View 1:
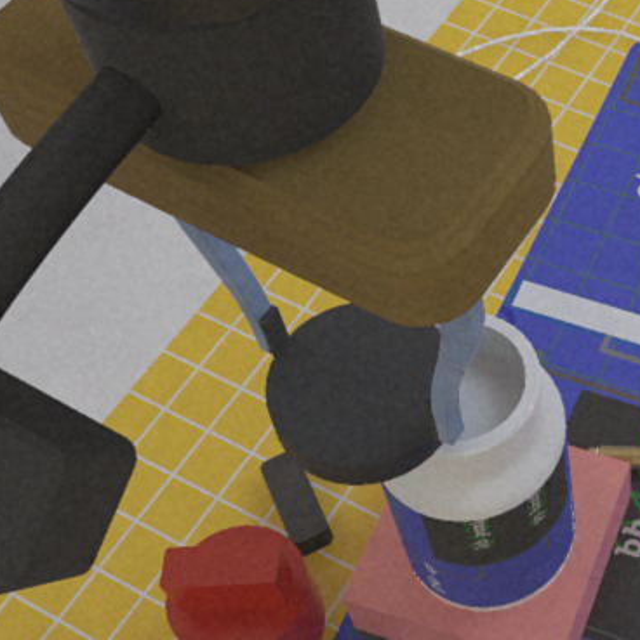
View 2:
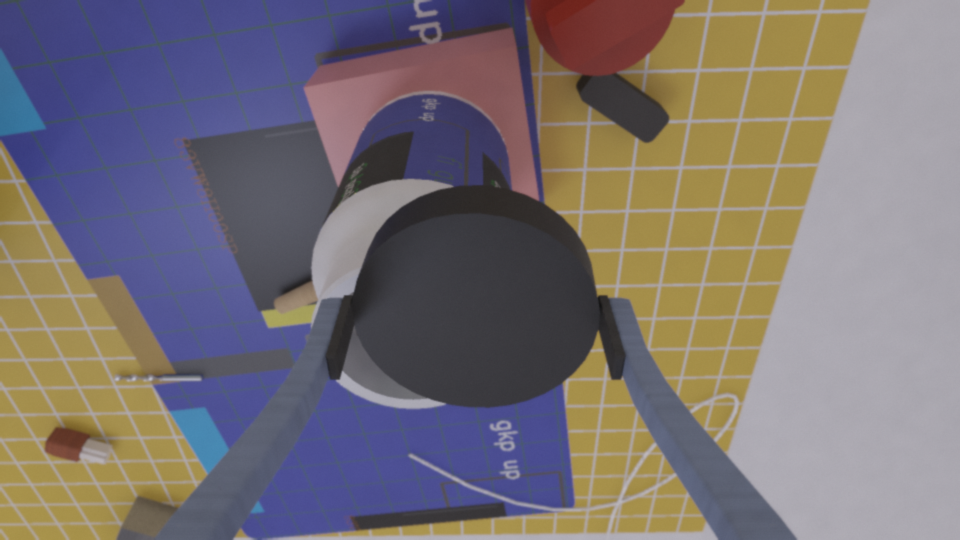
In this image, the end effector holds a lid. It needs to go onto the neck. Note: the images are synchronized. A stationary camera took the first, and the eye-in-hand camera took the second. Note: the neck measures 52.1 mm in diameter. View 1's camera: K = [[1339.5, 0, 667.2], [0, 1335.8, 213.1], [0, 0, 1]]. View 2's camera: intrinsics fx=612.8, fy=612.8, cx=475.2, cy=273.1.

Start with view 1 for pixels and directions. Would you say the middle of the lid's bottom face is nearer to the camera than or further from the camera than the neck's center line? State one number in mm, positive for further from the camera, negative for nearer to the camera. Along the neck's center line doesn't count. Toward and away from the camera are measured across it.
-0.3
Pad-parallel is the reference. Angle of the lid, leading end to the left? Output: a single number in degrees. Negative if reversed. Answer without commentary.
3
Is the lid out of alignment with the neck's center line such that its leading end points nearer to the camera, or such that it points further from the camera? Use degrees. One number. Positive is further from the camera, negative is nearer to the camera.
2
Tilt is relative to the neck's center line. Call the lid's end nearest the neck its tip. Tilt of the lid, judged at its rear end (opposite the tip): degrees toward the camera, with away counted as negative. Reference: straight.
2°
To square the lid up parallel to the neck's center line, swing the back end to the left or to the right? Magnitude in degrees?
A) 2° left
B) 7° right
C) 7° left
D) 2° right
A
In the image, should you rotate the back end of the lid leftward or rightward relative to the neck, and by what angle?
Leftward, 2°
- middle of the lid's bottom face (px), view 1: (366, 401)
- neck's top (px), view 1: (457, 380)
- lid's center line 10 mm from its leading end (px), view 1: (362, 385)
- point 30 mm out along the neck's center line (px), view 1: (446, 329)
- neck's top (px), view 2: (407, 343)
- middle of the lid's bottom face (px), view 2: (477, 287)
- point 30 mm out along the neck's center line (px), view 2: (395, 429)
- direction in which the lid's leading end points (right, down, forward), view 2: [0.05, -0.57, 0.82]
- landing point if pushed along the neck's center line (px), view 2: (477, 278)
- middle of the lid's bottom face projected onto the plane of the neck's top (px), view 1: (368, 407)
